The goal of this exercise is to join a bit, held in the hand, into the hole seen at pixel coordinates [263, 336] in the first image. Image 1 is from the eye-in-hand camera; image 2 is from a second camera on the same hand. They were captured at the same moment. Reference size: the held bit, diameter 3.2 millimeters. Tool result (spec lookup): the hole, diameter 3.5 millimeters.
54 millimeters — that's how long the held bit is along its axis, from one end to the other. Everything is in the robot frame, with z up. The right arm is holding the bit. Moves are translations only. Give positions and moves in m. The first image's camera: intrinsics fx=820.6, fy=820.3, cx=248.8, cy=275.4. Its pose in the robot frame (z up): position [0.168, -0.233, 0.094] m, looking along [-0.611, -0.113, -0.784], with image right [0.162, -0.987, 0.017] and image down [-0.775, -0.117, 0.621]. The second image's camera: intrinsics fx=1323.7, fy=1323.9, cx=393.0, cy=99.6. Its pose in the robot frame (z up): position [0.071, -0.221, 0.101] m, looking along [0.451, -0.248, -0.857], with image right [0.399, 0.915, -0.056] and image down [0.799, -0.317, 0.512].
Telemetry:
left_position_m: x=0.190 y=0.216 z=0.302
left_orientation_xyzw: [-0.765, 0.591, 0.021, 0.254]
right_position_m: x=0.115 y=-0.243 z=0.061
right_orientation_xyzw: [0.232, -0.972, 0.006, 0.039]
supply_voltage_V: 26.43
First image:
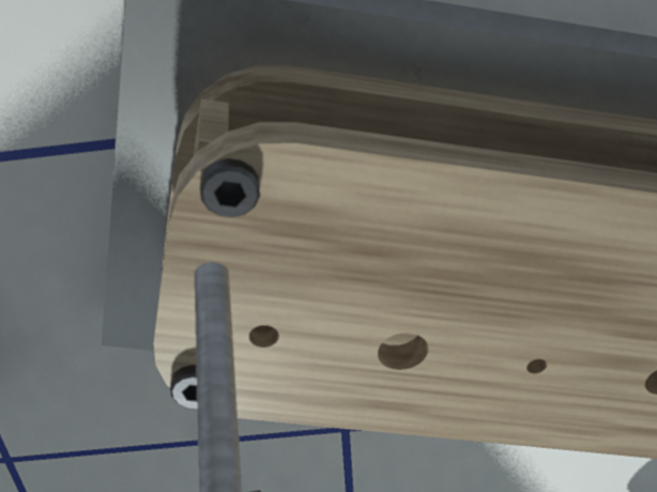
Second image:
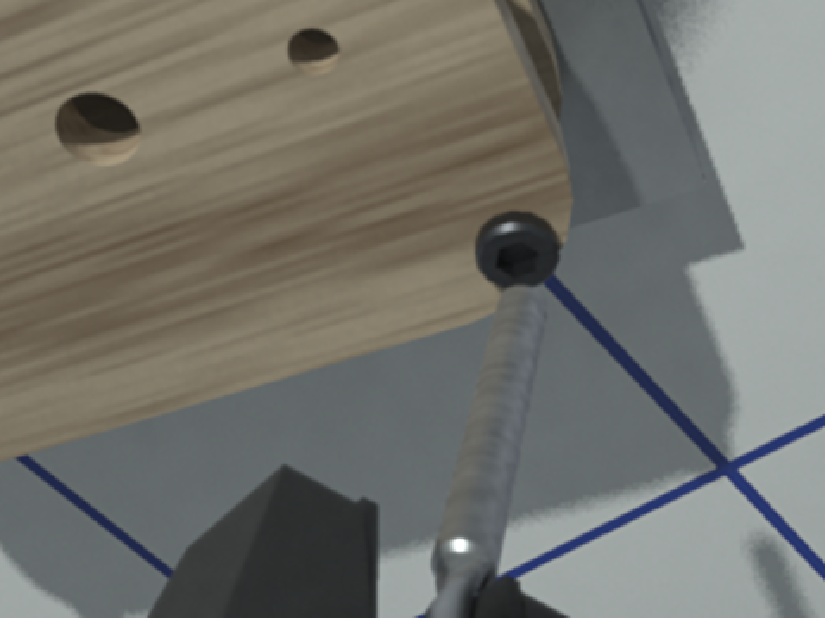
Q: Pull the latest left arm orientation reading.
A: [-0.765, 0.591, 0.021, 0.254]
